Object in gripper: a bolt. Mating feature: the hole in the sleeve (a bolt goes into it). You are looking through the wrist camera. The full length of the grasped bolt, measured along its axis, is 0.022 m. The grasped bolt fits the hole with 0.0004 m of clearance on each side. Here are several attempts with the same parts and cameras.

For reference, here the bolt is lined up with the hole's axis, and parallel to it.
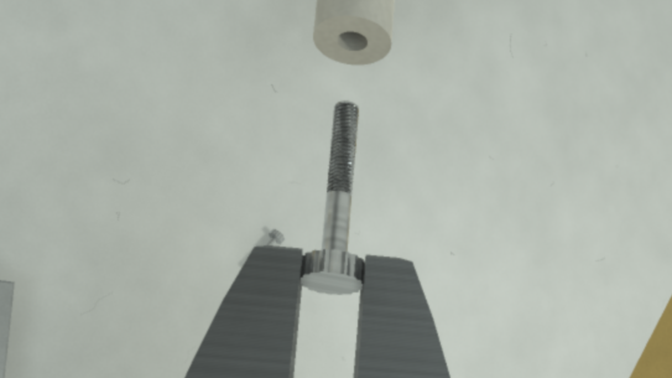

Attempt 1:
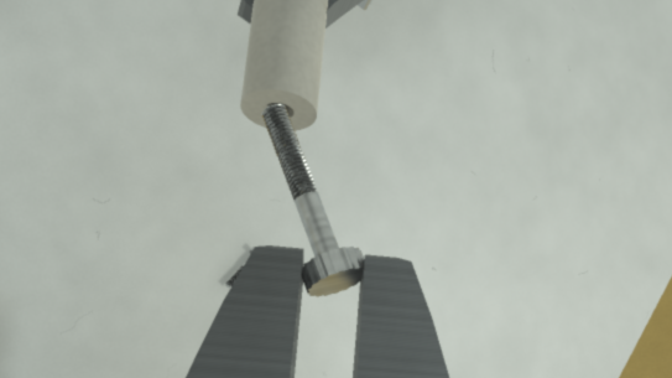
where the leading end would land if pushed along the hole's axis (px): [277, 79]
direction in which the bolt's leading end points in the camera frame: [-0.36, -0.91, 0.21]

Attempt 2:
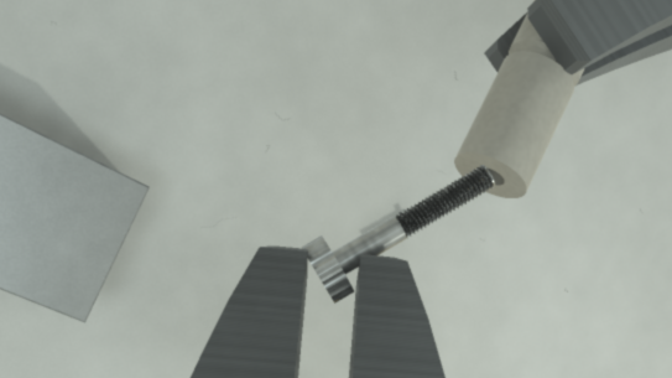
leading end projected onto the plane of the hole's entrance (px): [499, 154]
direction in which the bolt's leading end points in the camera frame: [0.86, -0.51, 0.06]

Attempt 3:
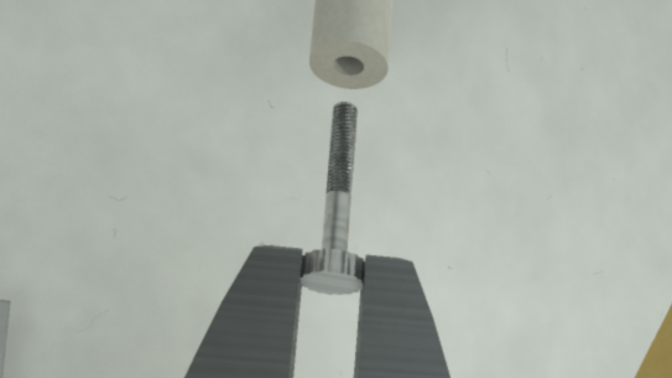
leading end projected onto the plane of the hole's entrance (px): [348, 65]
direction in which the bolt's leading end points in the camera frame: [0.04, -0.95, 0.31]

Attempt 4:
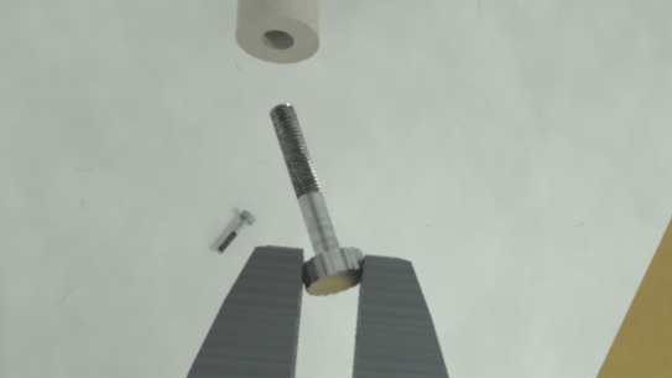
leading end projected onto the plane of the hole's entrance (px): [284, 58]
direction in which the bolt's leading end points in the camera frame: [-0.32, -0.92, 0.23]

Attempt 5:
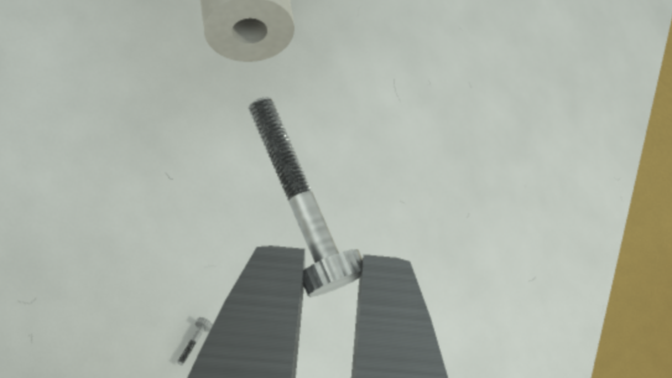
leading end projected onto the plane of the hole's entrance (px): [255, 74]
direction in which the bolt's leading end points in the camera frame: [-0.40, -0.92, 0.05]
